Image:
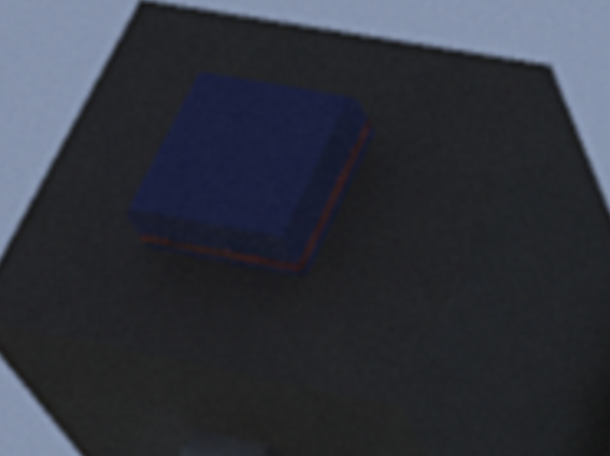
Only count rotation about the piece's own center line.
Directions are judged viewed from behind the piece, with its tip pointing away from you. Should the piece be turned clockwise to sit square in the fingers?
yes
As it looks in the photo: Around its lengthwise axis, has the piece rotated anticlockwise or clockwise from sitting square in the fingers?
clockwise
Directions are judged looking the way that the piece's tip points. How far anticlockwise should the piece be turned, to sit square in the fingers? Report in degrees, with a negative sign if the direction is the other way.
-15
